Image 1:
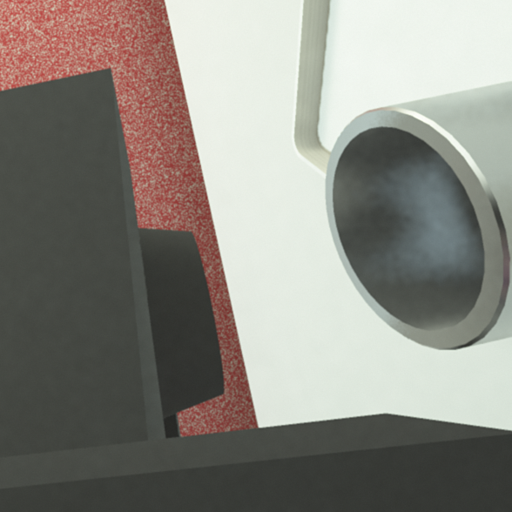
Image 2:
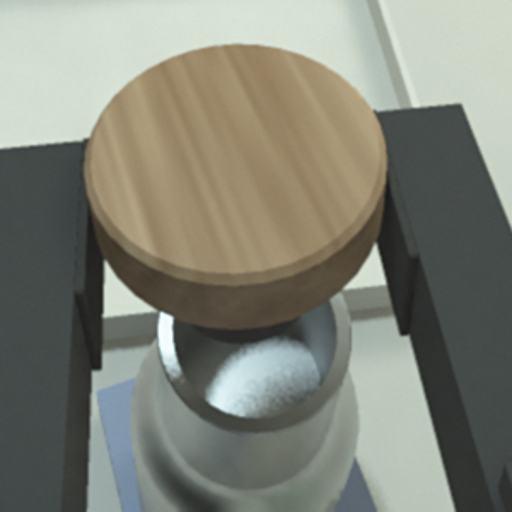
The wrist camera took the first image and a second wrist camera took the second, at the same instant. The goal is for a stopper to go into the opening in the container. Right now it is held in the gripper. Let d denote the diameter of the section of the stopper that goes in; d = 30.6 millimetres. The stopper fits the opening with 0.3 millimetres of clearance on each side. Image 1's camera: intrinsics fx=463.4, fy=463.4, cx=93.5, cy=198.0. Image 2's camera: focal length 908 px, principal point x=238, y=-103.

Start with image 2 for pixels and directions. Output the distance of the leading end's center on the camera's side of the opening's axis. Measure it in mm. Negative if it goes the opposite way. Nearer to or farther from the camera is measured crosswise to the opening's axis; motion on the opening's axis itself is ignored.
+5
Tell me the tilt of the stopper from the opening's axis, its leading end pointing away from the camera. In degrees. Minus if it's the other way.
-7
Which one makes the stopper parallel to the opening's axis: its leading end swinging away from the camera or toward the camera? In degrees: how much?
7° away
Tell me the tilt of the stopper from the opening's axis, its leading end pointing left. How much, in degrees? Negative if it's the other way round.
-5
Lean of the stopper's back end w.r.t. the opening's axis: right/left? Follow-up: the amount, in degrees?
5° left
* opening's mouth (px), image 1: x=392, y=227
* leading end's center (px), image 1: x=205, y=309
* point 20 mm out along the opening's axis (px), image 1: x=267, y=254
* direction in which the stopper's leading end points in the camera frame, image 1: [0.98, -0.17, -0.11]
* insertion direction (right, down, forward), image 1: [0.98, -0.20, 0.04]
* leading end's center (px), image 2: x=242, y=274
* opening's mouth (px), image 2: x=254, y=327
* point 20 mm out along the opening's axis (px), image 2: x=260, y=278
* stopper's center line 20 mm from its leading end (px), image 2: x=237, y=195
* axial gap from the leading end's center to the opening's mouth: 31 mm
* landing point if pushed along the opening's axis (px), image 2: x=235, y=352
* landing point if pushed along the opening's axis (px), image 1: x=406, y=265
